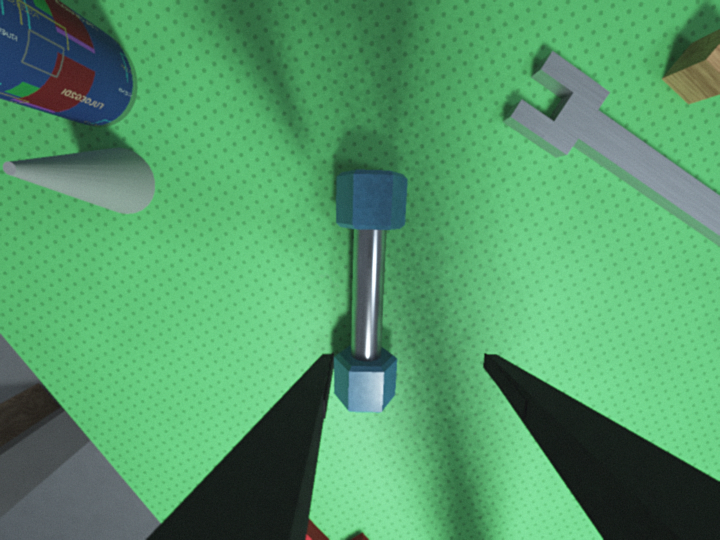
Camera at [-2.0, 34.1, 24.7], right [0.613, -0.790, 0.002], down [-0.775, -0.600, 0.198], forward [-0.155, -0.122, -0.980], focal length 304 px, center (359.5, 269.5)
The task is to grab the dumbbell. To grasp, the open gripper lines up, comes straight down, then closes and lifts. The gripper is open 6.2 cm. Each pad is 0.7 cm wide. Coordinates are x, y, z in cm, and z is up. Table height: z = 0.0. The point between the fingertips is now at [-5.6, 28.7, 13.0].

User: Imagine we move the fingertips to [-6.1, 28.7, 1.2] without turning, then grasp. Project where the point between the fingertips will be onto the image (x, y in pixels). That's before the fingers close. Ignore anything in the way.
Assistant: [380, 292]

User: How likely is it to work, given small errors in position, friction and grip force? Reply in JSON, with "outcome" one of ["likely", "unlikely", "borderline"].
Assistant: {"outcome": "likely"}
